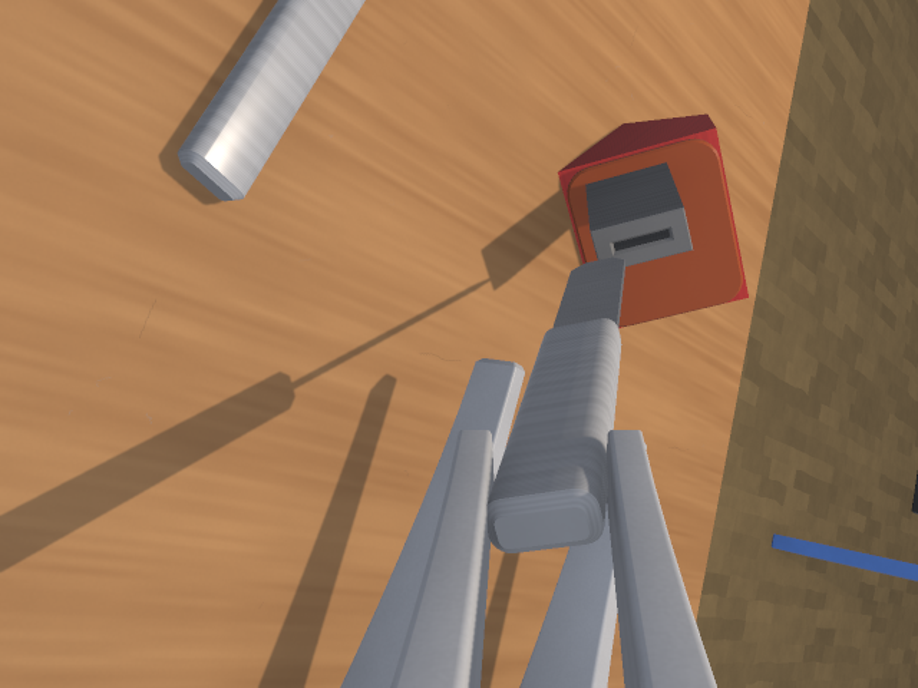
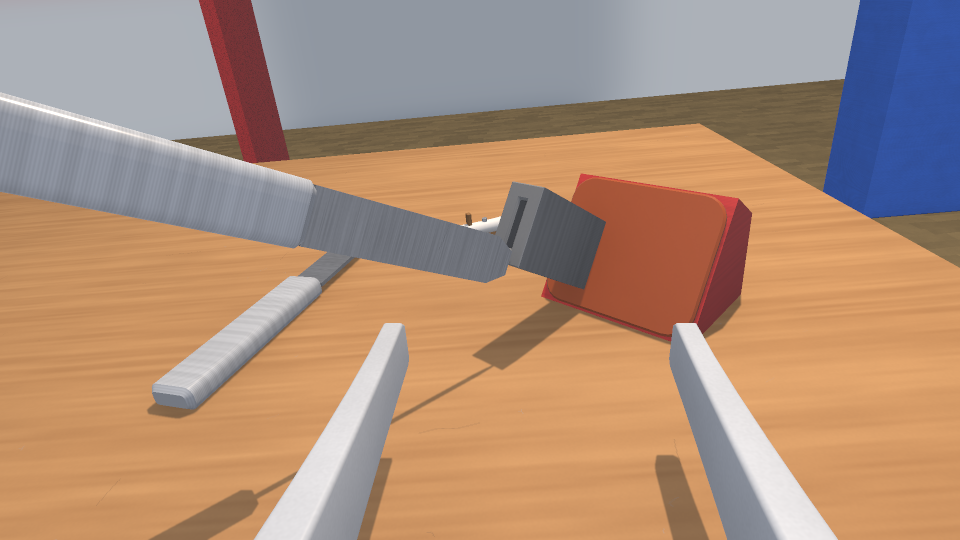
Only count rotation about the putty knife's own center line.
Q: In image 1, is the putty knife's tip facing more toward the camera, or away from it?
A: Away

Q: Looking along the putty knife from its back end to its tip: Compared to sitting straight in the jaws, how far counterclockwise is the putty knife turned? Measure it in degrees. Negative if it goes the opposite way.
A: 13
